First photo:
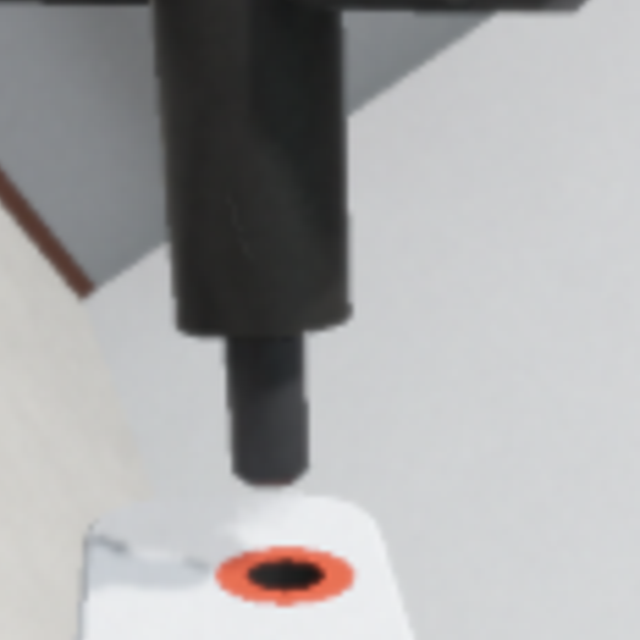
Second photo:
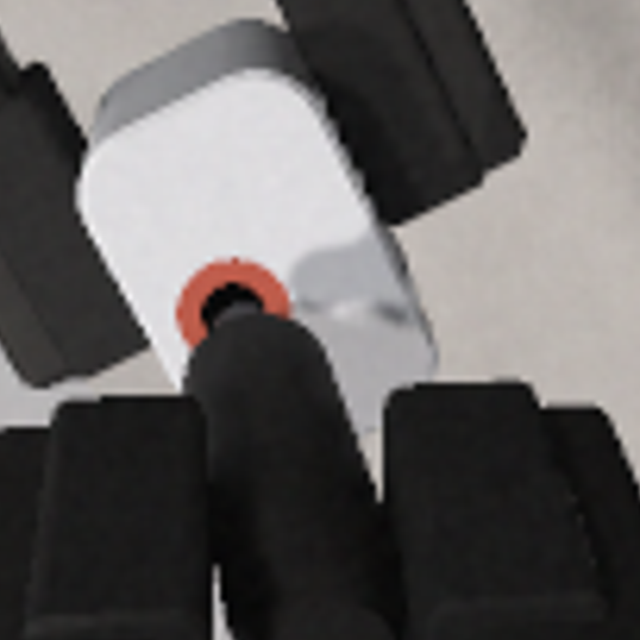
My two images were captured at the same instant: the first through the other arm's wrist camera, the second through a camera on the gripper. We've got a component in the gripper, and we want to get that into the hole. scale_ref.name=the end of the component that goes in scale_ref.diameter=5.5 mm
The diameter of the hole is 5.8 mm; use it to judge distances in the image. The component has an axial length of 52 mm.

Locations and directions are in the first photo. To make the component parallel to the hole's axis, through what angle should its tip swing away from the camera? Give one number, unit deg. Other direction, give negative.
+5
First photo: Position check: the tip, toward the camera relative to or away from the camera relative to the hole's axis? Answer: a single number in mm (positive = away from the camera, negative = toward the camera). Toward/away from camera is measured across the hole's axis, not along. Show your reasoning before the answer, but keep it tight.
The first photo: tip at (271, 480), hole at (285, 575)
The second photo: tip at (243, 329), hole at (233, 314)
Let g be the gap along the axis, d the offset away from the first photo's camera, and s the offset to the right in the first photo
s ≈ -1.0 mm
In the first photo it looks 6.6 mm out along the axis: 0.91 g + 0.42 d = 6.6
In the second photo it looks 1.4 mm out along the axis: 0.31 g + 0.89 d + 0.32 s = 1.4
Solving: g = 7.6 mm, d = -0.7 mm
Answer: -0.7
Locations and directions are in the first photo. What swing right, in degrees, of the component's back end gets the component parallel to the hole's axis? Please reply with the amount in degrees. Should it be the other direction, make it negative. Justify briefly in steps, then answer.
Tip at (271, 480)
30 mm back along its center line: (246, 12)
If it were straight, that would be at (270, 14)
The difference has a component of 24.5 px left
At about 16.31 px/mm, that's 24.5 / 16.31 = 1.5 mm
Its back end leans asin(1.5 / 30) = 3° that way, so its tip points right
Answer: +3
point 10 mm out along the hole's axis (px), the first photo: (286, 443)
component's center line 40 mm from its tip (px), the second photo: (306, 561)
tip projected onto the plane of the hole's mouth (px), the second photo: (241, 302)
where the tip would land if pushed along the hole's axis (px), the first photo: (271, 579)
